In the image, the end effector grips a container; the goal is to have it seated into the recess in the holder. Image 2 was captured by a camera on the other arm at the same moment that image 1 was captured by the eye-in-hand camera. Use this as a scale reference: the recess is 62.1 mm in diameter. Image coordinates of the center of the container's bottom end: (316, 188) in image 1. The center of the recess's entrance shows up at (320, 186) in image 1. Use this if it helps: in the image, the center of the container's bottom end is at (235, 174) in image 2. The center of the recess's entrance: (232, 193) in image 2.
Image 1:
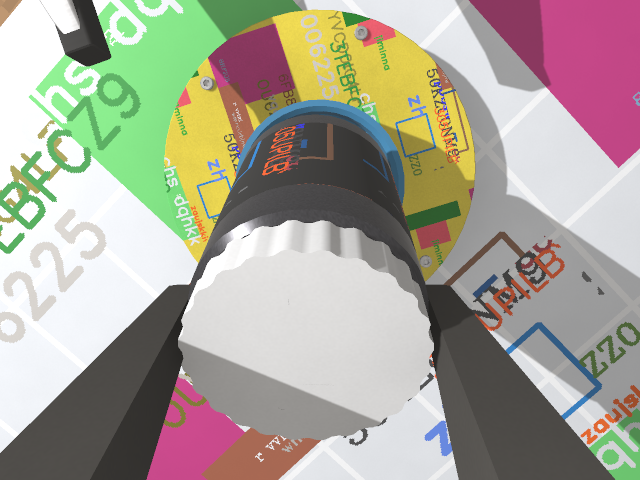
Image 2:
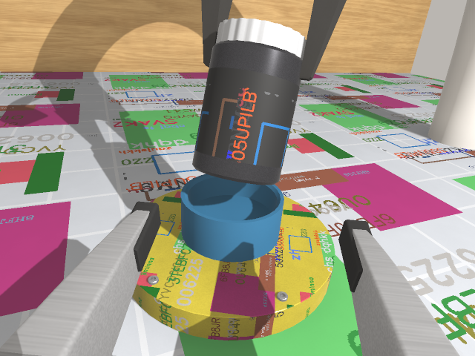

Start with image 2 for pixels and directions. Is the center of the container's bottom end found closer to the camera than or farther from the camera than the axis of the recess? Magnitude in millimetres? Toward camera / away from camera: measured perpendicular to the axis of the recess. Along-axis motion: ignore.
1 mm closer
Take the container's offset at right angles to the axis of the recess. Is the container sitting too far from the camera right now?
No
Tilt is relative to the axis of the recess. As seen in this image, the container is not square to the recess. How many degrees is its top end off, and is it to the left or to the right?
7.1 degrees, to the right
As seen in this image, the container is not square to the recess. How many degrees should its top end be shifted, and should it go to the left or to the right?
7.1 degrees, to the left
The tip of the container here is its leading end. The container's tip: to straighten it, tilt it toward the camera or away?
Away, by 18.0°.
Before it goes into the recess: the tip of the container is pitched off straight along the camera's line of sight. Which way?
Toward the lens
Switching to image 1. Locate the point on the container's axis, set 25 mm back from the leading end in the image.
(314, 218)
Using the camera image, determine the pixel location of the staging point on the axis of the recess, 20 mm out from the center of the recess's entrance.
(319, 191)
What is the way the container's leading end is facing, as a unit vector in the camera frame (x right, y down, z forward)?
[0.00, -0.49, 0.87]
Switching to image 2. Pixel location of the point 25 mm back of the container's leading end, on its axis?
(242, 137)
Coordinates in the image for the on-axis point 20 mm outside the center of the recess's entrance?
(234, 167)
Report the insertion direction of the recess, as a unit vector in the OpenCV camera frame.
[-0.06, 0.89, 0.45]
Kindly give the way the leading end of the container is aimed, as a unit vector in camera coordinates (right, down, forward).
[-0.19, 0.97, 0.15]
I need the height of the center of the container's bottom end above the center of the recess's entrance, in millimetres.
15
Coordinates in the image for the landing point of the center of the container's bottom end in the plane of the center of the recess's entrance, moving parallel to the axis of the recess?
(233, 194)
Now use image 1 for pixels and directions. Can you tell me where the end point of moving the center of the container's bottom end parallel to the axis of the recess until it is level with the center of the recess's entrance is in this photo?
(317, 185)
